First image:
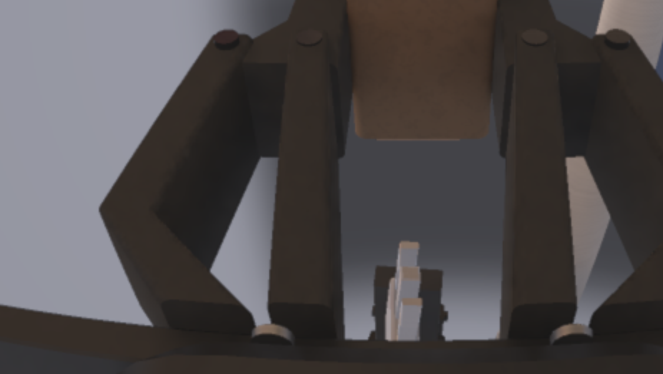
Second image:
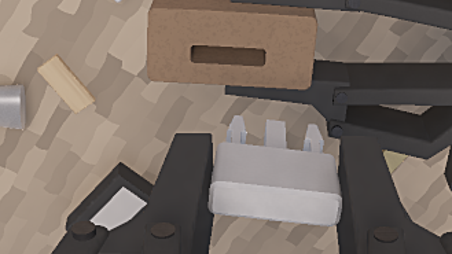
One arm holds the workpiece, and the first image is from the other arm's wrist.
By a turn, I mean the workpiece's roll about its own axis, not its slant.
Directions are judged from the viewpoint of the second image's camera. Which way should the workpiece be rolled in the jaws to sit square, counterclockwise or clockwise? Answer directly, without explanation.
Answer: Counterclockwise

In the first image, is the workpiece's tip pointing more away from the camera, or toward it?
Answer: Toward

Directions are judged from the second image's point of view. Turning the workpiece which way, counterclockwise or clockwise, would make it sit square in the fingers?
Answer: Counterclockwise

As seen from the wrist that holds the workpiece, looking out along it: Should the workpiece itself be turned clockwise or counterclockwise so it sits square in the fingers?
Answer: Counterclockwise

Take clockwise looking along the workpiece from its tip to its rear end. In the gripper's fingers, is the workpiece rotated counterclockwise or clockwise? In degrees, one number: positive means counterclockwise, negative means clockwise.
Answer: 6
